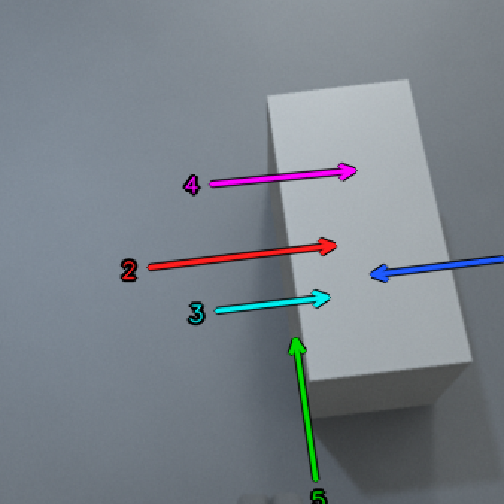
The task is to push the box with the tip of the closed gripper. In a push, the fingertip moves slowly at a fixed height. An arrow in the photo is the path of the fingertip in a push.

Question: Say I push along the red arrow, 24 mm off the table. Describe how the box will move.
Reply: It slides along with almost no turn.
